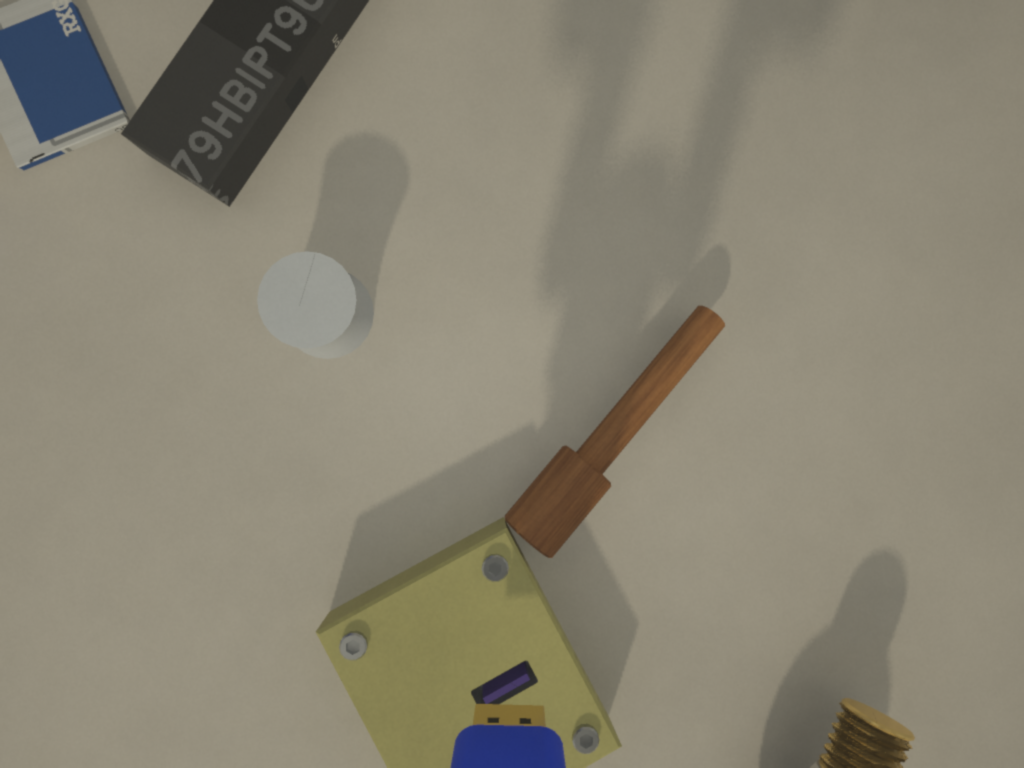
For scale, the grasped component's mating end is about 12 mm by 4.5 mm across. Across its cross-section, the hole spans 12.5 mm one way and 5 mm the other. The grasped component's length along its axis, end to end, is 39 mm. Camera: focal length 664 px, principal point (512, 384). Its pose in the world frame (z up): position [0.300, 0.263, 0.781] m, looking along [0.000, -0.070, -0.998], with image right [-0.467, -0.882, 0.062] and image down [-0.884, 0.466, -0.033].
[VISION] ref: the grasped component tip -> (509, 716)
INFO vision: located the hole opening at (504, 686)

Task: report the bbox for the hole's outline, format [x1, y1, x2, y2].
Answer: [469, 659, 539, 714]
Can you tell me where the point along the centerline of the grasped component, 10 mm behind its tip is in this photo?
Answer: (508, 748)
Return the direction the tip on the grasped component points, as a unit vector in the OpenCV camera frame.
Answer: [0.01, 0.00, 1.00]
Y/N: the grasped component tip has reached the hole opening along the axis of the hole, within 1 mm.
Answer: no
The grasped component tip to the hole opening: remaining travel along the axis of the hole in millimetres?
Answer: 12.5 mm
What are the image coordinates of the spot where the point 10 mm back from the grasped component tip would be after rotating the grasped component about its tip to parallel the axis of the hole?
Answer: (513, 746)
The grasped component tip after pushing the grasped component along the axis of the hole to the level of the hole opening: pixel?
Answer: (505, 686)
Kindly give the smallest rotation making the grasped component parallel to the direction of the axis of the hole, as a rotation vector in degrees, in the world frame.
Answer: [4, 0, 0]
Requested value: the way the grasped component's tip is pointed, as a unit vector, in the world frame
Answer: [0.00, -0.08, -1.00]
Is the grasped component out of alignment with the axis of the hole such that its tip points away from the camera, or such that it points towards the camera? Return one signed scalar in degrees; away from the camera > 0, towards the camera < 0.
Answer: -1
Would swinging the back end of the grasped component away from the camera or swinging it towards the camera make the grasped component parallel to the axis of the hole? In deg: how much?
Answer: towards, 1°
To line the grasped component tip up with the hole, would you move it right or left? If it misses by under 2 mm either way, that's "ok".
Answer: ok
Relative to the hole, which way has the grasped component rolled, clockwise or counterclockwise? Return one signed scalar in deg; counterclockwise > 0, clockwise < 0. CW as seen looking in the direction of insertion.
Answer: -29
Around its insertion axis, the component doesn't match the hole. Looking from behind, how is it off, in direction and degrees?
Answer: Clockwise by 29°
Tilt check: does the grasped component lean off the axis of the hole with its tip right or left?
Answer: right
